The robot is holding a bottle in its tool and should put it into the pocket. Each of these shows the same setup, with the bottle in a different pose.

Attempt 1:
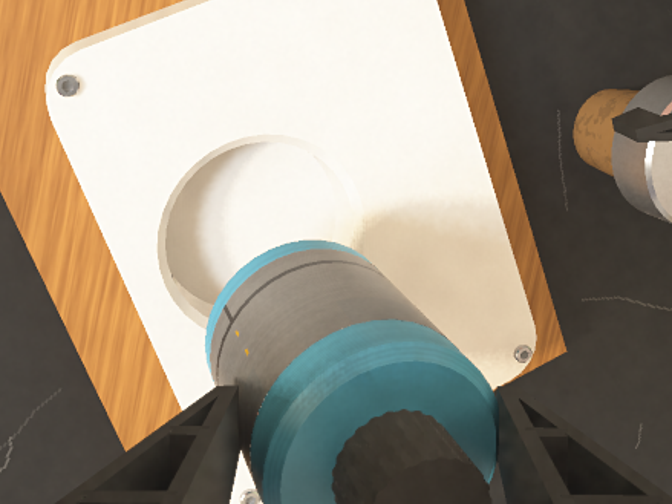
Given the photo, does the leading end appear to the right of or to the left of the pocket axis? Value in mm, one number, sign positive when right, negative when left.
0.6
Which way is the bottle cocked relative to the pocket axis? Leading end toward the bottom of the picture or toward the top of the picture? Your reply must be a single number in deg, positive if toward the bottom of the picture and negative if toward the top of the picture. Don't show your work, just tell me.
-3
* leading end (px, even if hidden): [299, 328]
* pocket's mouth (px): [265, 239]
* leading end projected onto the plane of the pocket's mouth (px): [268, 287]
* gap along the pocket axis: 23.6 mm

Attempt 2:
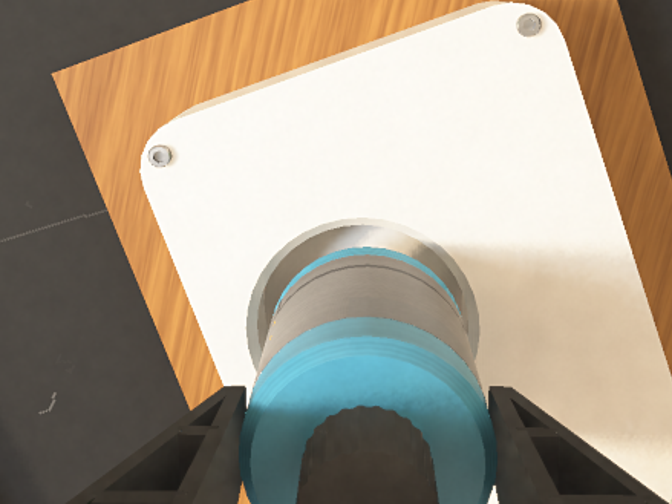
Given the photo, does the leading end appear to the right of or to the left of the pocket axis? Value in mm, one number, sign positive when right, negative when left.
0.9
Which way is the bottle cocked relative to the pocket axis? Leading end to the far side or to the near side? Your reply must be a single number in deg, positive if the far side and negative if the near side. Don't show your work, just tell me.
0
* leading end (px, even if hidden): [366, 336]
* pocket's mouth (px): [362, 330]
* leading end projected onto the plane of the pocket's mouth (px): [366, 331]
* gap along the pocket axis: 2.2 mm

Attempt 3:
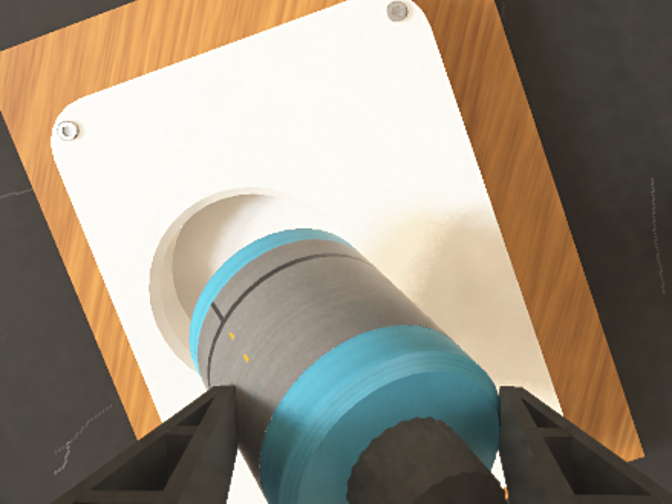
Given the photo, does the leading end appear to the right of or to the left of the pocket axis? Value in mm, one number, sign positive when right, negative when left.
6.8
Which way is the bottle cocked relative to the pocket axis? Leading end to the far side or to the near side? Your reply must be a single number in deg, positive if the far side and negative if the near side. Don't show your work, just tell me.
-2
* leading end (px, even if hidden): [281, 314]
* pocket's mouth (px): [254, 291]
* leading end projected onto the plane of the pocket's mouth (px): [291, 276]
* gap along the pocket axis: 22.9 mm

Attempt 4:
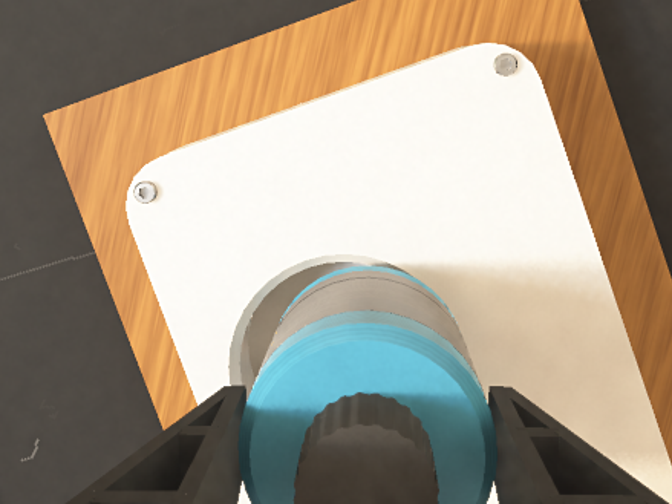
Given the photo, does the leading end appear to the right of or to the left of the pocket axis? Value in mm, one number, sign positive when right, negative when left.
4.6
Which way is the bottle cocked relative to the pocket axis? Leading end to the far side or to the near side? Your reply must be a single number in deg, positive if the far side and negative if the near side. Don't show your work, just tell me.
3
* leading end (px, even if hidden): [368, 358]
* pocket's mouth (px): [344, 369]
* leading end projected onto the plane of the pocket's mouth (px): [368, 356]
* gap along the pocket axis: 1.4 mm

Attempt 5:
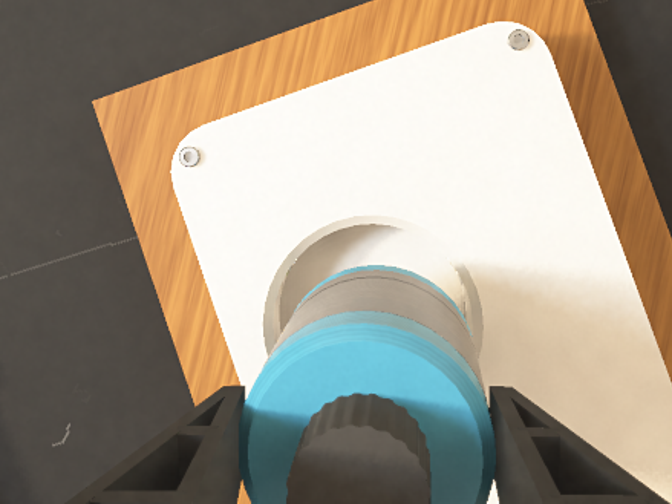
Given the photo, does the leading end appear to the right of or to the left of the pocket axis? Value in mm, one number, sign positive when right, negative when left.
1.1
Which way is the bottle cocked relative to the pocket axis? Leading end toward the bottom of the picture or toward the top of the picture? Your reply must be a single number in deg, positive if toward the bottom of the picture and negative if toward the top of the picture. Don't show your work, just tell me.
-5
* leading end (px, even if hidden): [378, 357]
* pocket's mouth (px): [372, 325]
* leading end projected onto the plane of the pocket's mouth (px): [377, 345]
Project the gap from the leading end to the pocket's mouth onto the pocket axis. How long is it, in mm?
Can't tell exactly from nearly end-on: roughly 3 to 23 mm. A side view would help.

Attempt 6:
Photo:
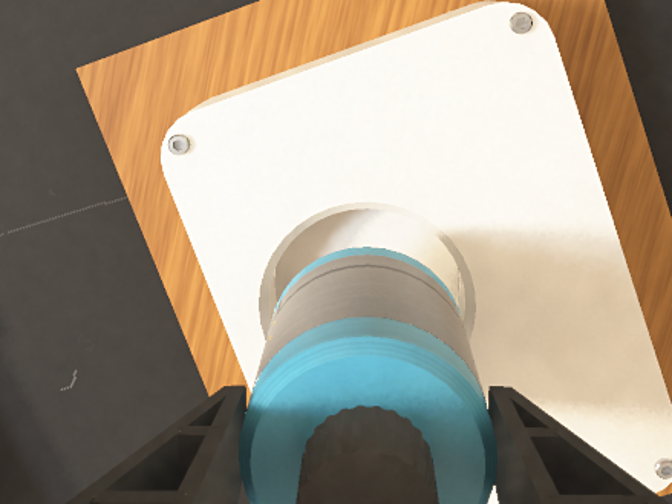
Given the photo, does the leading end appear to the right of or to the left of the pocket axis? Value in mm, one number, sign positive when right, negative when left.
0.0
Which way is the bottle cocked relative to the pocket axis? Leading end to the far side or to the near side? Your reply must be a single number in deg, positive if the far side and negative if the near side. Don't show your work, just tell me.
0
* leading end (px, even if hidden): [366, 336]
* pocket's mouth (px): [366, 307]
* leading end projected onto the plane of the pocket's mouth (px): [366, 307]
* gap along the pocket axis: 15.3 mm

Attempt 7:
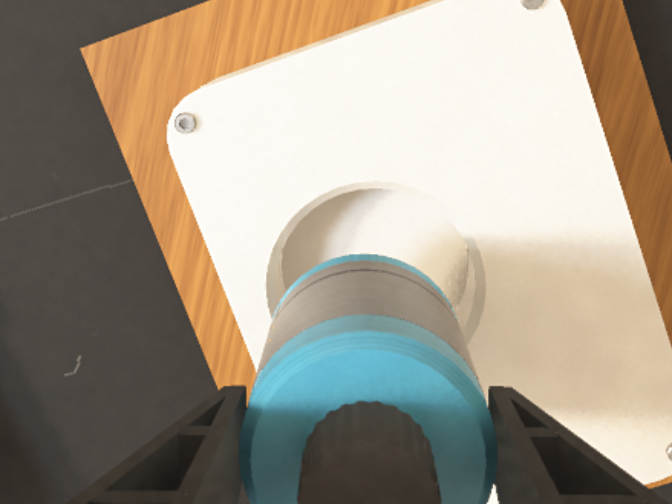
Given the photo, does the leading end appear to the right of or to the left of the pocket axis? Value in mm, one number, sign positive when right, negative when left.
-2.4
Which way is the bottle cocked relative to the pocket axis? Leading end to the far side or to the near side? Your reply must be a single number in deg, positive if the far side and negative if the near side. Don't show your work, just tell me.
3
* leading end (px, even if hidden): [364, 344]
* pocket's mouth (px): [375, 288]
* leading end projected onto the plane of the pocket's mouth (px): [364, 317]
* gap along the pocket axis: 14.0 mm
